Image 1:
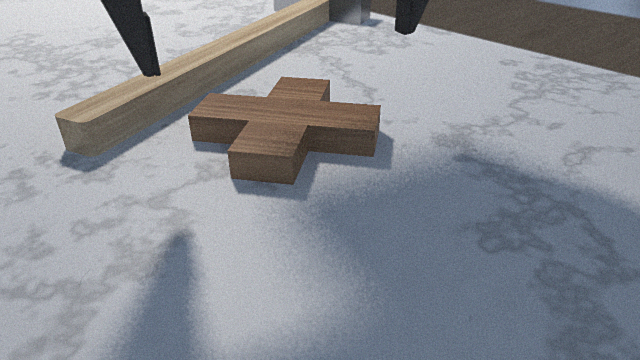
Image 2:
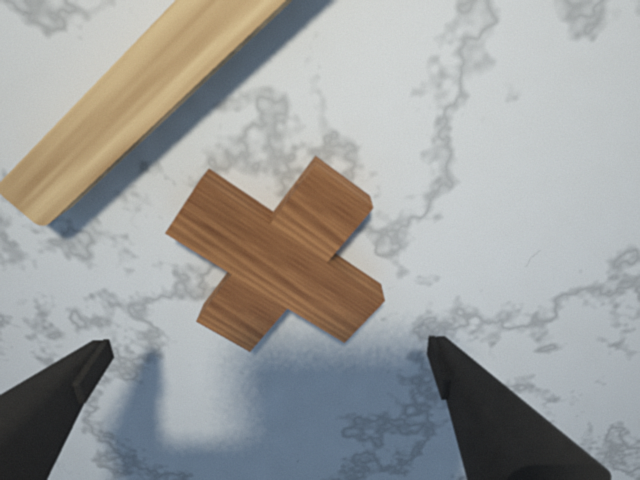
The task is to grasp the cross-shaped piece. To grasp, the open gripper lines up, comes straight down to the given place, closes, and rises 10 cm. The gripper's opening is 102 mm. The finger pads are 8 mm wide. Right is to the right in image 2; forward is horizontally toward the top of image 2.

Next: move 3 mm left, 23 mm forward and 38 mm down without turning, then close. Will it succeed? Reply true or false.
true
